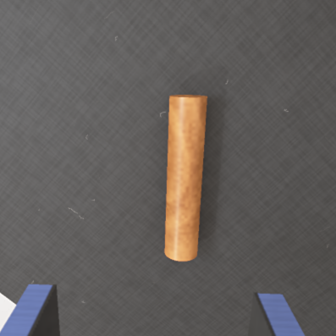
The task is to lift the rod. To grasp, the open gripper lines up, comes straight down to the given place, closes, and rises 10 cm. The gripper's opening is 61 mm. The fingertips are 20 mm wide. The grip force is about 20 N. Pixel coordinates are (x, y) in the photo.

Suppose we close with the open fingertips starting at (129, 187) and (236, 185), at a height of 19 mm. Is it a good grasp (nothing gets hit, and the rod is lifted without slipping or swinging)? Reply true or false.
false
